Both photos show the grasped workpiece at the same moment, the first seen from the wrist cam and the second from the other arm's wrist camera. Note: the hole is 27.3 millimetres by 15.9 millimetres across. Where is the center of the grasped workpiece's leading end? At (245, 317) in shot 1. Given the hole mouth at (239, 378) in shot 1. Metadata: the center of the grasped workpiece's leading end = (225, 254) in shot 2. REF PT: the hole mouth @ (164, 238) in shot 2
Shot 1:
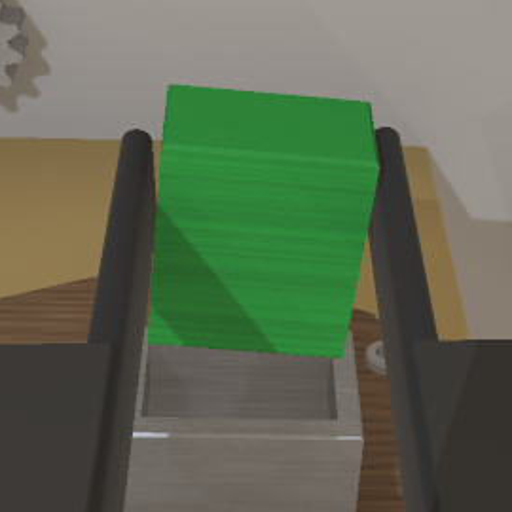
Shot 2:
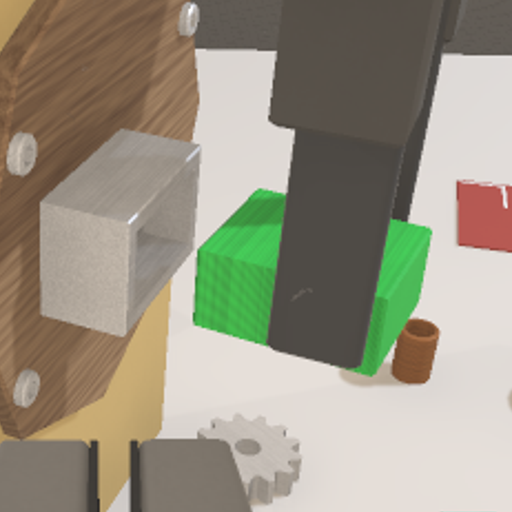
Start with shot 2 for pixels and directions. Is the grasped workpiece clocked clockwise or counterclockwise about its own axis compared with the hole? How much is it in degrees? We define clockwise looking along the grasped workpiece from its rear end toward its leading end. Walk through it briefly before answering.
Across its leading end, its midline runs from (222, 287) to (227, 219)
Matched to the hole, that would run from (222, 287) to (227, 219)
So it's rolled about 0°
So: 0 deg

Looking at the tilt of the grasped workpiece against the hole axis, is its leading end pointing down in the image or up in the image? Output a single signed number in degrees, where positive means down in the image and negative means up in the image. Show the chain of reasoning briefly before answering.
Leading end at (225, 254)
30 mm back along its center line: (392, 297)
If it were straight, that would be at (395, 294)
The difference has a component of 3.9 px down in the image
At about 6.05 px/mm, that's 3.9 / 6.05 = 0.6 mm
Its rear end leans asin(0.6 / 30) = 1° that way, so its leading end points up in the image
So: -1

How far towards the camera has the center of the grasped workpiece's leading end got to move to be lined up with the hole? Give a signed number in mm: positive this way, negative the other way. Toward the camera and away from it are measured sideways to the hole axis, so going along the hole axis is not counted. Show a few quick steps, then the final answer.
Shot 2: leading end at (225, 254), hole at (164, 238)
Shot 1: leading end at (245, 317), hole at (239, 378)
Let g be the gap along the axis, d the offset away from shot 2's camera, and s the offset downward in shot 2
s ≈ 0.3 mm
In shot 2 it looks 10.9 mm out along the axis: 0.95 g + 0.3 d = 10.9
In shot 1 it looks 0.5 mm across the axis (right is positive): -0.87 d + 0.5 s = 0.5
Solving: g = 11.6 mm, d = -0.4 mm
So: -0.4
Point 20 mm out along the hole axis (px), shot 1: (243, 269)
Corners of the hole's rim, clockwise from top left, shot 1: (148, 340), (331, 343), (337, 420), (141, 417)
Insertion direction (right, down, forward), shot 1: [-0.03, 0.82, 0.57]
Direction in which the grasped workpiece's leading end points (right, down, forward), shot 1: [-0.11, 0.81, 0.58]
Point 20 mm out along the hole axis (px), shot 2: (271, 263)
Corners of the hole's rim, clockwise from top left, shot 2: (194, 168), (189, 243), (133, 312), (136, 232)
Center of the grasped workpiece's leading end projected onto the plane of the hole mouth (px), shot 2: (163, 239)
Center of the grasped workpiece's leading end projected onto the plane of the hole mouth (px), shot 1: (243, 379)
